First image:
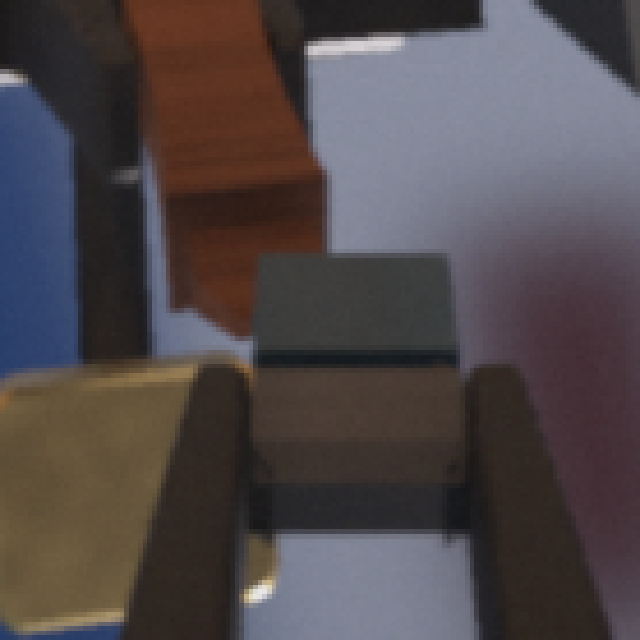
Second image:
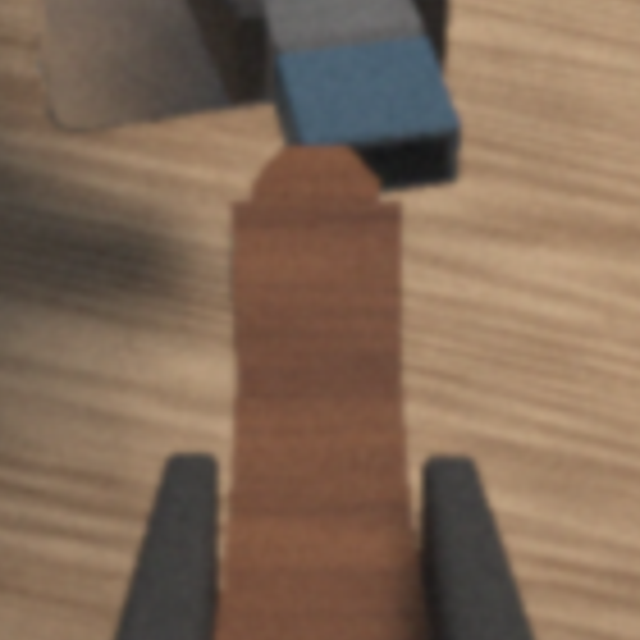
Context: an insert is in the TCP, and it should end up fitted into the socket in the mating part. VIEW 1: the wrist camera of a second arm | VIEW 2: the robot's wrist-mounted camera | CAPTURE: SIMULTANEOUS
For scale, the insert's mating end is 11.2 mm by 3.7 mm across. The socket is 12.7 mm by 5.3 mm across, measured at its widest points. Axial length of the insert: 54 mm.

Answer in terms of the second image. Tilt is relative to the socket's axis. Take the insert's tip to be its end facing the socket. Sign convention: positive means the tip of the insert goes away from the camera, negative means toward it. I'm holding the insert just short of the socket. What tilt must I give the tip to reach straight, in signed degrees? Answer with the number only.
-3
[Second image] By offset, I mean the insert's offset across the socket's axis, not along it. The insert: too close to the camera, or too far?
Too close
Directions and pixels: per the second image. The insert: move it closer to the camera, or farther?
Farther
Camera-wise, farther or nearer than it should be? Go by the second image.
Nearer
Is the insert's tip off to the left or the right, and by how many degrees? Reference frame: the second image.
The right, 11°
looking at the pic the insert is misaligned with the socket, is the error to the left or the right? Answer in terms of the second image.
to the left
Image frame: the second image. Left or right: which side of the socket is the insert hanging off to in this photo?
left
